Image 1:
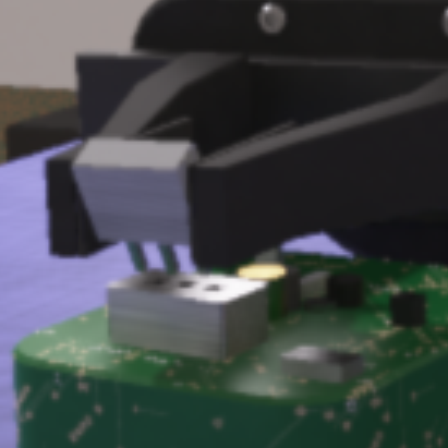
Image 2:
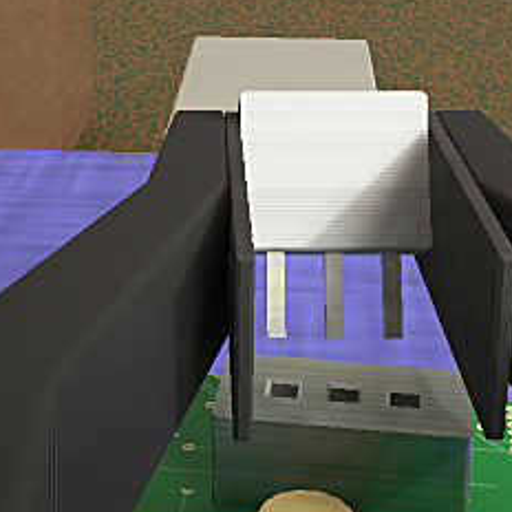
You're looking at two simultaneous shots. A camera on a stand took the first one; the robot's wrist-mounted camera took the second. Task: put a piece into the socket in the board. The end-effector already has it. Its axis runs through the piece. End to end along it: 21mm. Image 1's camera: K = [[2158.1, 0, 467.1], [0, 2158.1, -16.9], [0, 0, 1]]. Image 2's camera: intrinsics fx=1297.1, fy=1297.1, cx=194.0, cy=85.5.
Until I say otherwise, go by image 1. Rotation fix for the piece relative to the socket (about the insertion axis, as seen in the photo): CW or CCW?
CW
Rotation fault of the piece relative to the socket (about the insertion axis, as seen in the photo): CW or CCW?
CCW
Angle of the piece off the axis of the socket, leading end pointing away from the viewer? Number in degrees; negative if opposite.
24.3
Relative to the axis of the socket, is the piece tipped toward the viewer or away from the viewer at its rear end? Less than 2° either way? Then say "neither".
Toward
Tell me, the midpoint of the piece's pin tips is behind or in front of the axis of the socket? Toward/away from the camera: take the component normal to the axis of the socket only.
In front
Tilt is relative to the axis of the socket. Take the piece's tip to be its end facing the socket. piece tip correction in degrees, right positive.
-13.2
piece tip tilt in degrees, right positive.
13.2
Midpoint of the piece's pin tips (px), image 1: [174, 270]
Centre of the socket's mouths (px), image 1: [186, 284]
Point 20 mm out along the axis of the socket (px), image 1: [179, 146]
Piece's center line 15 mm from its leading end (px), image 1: [144, 188]
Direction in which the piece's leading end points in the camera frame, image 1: [0.20, 0.82, 0.53]
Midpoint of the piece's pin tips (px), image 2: [334, 338]
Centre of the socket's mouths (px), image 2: [343, 392]
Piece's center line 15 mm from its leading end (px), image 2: [331, 166]
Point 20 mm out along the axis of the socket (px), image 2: [352, 170]
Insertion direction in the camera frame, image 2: [0.00, 0.96, 0.29]
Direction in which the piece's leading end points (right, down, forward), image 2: [0.00, 0.98, -0.19]
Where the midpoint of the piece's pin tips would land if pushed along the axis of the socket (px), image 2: [333, 369]
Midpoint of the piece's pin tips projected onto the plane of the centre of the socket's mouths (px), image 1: [175, 291]
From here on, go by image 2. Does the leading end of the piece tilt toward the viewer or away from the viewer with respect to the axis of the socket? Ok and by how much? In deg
27.3° toward
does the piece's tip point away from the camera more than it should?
no
